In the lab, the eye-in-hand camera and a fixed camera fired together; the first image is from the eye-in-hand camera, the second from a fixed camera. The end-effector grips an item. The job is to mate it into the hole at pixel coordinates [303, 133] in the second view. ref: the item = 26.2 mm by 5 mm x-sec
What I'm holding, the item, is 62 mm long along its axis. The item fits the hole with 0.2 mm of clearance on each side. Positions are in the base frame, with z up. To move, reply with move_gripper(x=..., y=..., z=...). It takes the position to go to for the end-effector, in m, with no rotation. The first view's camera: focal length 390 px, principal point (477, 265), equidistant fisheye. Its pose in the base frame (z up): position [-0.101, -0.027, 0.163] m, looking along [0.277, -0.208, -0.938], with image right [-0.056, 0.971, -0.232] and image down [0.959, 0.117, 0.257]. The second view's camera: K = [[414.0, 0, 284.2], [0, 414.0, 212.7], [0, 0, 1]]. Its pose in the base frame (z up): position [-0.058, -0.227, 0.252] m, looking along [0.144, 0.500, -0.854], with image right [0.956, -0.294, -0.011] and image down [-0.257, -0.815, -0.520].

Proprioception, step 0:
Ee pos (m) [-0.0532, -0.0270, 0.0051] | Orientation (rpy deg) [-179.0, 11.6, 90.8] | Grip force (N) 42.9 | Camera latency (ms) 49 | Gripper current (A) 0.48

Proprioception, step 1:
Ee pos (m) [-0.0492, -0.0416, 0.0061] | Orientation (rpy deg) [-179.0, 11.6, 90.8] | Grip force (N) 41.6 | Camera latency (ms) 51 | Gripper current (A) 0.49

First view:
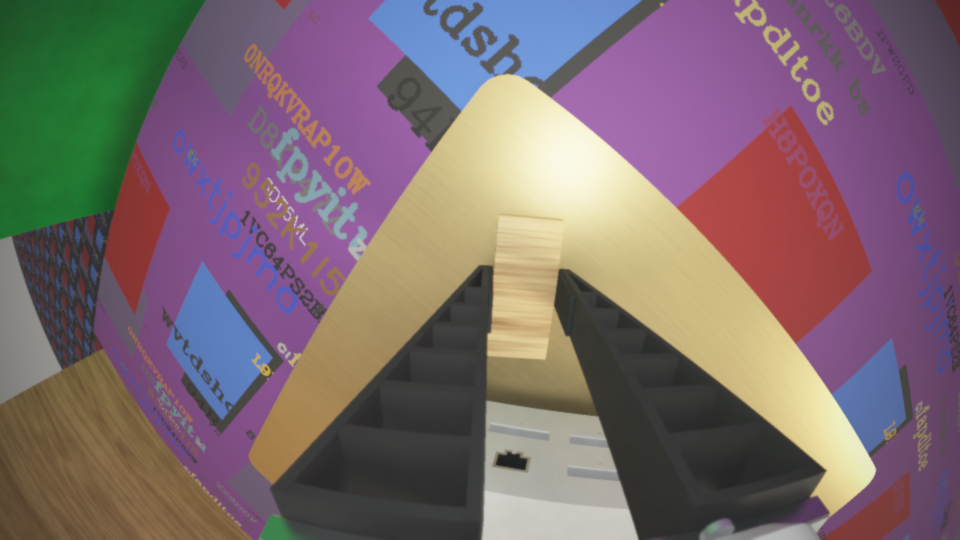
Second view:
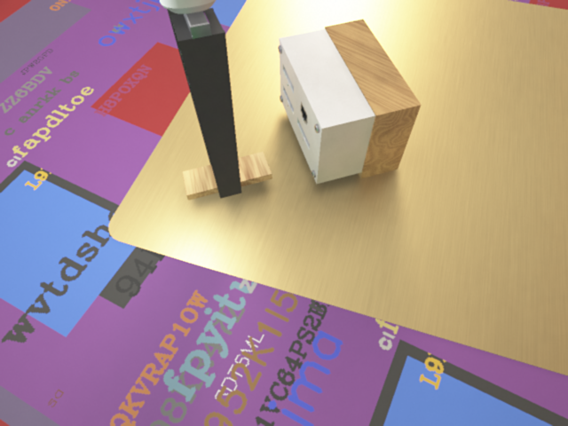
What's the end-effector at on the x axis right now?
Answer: -0.0492

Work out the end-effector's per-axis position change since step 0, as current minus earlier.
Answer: [0.0040, -0.0146, 0.0010]

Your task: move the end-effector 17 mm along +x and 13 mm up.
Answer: move_gripper(x=-0.0322, y=-0.0416, z=0.0191)
